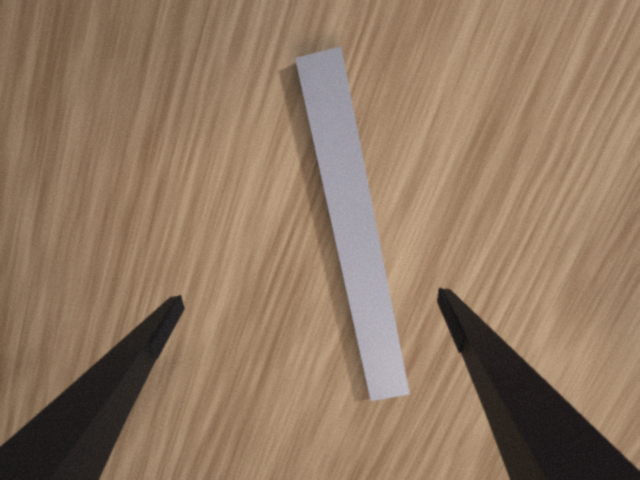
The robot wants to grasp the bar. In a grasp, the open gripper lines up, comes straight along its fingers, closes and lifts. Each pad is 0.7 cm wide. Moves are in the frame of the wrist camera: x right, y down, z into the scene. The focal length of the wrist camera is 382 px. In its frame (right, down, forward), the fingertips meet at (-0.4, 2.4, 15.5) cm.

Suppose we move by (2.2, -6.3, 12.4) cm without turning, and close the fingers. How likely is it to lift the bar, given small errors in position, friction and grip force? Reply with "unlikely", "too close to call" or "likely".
unlikely
